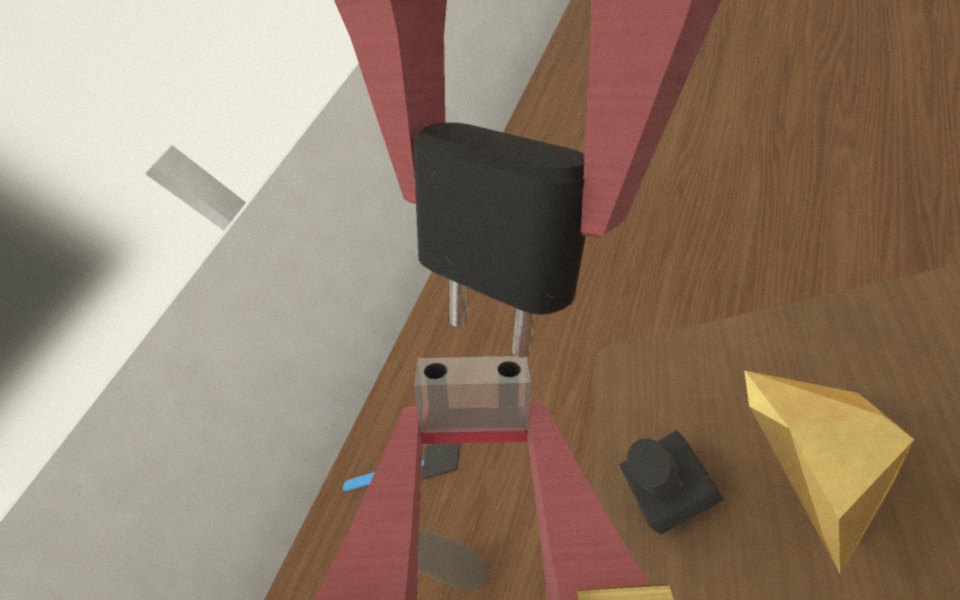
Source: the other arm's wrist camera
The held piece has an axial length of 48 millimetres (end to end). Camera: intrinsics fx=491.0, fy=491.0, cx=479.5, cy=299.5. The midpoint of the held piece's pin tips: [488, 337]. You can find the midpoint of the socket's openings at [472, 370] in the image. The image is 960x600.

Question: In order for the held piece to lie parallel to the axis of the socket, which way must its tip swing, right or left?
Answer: right

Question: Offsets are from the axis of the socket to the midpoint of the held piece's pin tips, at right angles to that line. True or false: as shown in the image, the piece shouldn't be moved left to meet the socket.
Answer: False

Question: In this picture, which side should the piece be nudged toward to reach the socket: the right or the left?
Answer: It should be nudged toward the left.

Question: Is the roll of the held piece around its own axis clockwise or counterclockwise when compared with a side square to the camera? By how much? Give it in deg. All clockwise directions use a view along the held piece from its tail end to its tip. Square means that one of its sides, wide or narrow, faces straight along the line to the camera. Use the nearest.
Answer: 33° clockwise

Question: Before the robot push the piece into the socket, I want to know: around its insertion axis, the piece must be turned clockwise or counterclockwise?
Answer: Counterclockwise

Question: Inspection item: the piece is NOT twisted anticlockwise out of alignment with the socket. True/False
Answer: True

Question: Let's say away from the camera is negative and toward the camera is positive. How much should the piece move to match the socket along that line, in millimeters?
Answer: +0.8 mm
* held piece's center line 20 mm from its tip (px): [492, 268]
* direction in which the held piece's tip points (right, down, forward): [-0.04, 0.82, 0.57]
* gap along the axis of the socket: 1.00 cm
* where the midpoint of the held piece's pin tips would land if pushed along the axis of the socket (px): [489, 367]
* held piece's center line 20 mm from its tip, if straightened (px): [487, 268]
